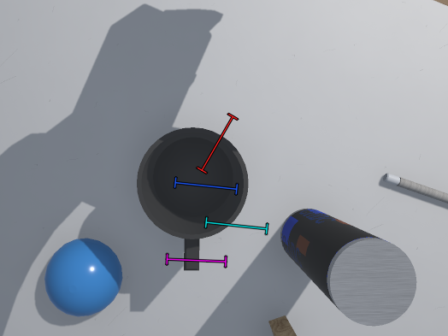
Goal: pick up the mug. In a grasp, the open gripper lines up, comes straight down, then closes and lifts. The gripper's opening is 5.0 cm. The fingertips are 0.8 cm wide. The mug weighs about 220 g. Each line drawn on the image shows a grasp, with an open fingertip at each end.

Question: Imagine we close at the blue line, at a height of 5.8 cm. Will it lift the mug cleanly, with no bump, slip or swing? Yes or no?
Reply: No
